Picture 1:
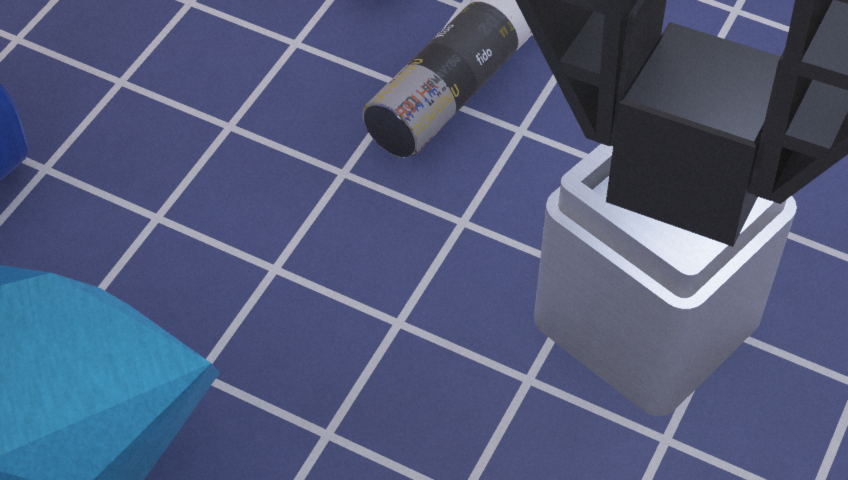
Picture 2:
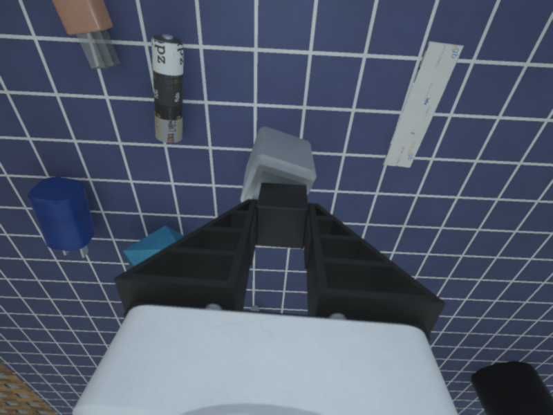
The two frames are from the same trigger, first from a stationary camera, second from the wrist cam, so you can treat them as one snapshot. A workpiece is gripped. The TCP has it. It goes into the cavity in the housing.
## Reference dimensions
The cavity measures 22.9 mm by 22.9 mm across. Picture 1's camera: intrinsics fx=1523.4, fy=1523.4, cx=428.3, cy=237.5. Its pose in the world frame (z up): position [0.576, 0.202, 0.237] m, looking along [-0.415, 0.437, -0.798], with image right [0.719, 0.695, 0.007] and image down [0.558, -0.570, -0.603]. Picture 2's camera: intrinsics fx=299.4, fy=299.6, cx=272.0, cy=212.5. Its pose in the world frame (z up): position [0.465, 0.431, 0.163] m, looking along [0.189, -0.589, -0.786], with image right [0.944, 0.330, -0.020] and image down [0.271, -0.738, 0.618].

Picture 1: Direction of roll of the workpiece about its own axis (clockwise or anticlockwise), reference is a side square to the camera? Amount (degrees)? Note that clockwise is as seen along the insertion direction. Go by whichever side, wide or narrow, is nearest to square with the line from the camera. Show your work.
Across its leading end, its midline runs from [633, 164] to [750, 204]
Square to the camera, that would run from [629, 173] to [753, 195]
So it's rolled about 13° clockwise
Answer: clockwise, 13 deg
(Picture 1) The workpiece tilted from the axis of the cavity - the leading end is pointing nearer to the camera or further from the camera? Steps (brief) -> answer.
If it were straight, the workpiece would be seen about 40° from end-on
It's seen about 46° from end-on
Its tail end leans 46 - 40 = 6° further from the camera, so its leading end points nearer to the camera
Answer: nearer
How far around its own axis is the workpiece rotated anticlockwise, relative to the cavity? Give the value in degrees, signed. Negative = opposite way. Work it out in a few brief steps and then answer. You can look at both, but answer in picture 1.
Across its leading end, its midline runs from [633, 164] to [750, 204]
Matched to the cavity, that would run from [642, 154] to [742, 215]
So it's rolled about 17° anticlockwise
Answer: 17
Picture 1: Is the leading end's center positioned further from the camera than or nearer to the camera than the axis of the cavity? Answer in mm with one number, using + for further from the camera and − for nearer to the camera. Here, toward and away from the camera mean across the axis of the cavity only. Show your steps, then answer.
Picture 1: leading end at [691, 184], cavity at [676, 180]
Picture 2: leading end at [282, 202], cavity at [277, 195]
Let g be the gap along the axis, d the offset away from picture 1's camera, and s the offset to the right in picture 1
s ≈ 2.5 mm
In picture 1 it looks -0.1 mm out along the axis: 0.65 g + 0.76 d - 0.01 s = -0.1
In picture 2 it looks 3.4 mm out along the axis: 0.57 g - 0.81 d - 0.14 s = 3.4
Solving: g = 2.9 mm, d = -2.6 mm
Answer: -2.6
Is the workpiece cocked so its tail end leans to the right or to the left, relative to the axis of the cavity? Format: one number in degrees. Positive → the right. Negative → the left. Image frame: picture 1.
-1
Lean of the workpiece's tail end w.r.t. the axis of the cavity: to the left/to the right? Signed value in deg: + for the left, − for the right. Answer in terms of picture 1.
1
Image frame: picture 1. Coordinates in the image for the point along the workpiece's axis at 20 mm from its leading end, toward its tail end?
[708, 93]
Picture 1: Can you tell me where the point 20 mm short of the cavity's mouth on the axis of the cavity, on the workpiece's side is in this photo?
[694, 100]
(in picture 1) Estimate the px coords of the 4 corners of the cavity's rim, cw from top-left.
[580, 181], [666, 109], [772, 180], [688, 258]
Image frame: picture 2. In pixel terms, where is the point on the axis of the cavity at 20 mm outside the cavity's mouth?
[276, 220]
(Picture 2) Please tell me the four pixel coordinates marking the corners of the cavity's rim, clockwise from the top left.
[262, 170], [306, 184], [289, 218], [249, 206]
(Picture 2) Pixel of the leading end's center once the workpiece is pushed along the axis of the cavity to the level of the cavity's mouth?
[282, 199]
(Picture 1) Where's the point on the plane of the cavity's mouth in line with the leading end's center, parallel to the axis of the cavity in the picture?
[688, 195]
